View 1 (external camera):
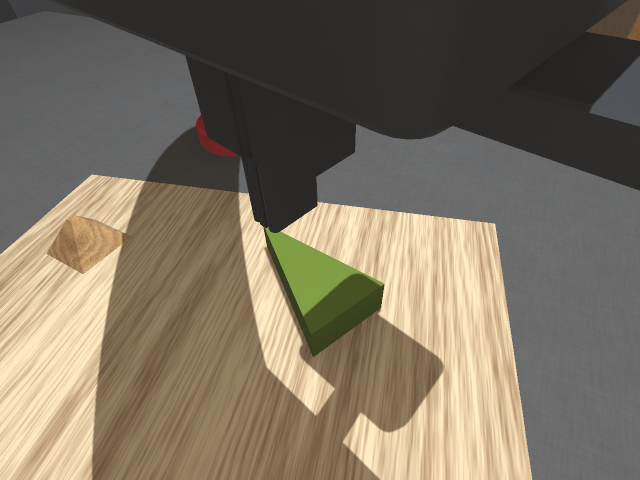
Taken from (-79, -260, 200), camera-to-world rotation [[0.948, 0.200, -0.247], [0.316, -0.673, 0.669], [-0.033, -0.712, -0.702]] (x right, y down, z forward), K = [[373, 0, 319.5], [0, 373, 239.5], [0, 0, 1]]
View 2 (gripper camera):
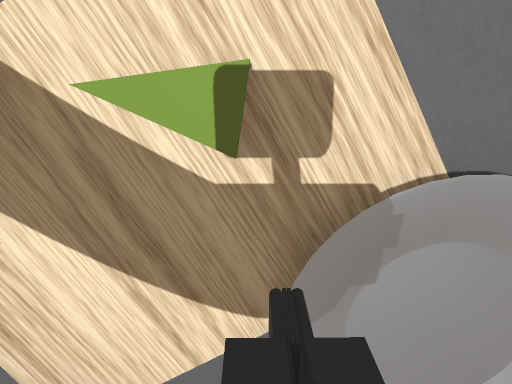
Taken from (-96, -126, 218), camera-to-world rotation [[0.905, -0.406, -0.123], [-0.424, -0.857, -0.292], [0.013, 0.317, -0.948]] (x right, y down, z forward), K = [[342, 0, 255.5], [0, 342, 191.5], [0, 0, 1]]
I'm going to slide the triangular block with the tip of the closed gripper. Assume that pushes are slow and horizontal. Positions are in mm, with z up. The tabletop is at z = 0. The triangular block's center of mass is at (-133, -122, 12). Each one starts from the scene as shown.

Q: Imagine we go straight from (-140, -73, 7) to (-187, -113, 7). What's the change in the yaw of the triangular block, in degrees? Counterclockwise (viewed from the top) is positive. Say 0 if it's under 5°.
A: 35

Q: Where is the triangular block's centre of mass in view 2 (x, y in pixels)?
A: (189, 100)

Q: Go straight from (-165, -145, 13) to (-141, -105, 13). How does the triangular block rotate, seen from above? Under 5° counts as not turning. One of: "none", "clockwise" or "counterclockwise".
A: clockwise

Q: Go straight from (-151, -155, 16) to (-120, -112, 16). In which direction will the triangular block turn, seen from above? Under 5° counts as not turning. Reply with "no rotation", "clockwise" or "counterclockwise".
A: counterclockwise

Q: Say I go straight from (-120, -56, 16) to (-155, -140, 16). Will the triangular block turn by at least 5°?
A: Yes

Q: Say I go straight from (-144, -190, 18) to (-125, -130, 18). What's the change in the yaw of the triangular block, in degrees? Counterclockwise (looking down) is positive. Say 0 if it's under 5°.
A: 31

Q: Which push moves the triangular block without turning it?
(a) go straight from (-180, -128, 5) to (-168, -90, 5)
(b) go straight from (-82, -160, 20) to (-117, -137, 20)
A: (b)
